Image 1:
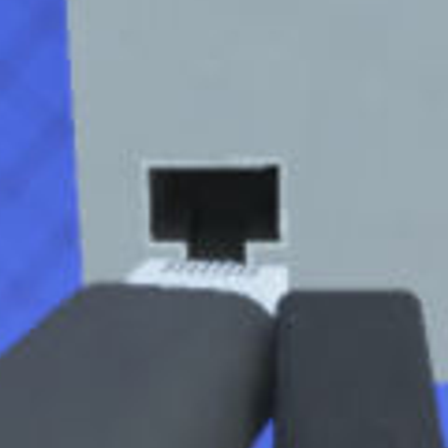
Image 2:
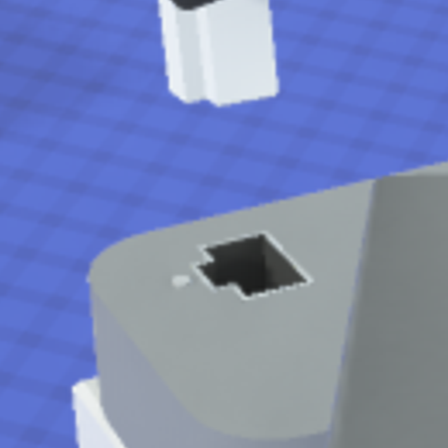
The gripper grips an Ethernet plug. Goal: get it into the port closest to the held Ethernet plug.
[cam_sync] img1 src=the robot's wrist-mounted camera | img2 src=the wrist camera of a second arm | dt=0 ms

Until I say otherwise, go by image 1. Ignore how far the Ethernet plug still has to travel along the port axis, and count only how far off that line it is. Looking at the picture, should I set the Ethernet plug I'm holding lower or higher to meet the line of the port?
higher
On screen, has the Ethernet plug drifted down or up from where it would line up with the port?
Down
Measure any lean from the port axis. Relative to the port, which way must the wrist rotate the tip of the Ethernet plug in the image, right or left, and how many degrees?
Left, 9 degrees
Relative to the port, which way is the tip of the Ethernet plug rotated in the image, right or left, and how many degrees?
Right, 9 degrees
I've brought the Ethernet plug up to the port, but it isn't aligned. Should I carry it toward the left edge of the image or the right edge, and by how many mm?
The left edge, 2.2 mm
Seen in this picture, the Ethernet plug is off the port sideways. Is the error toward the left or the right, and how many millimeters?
Toward the right, 2.2 mm
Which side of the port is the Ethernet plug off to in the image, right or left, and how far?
Right, 2.2 mm
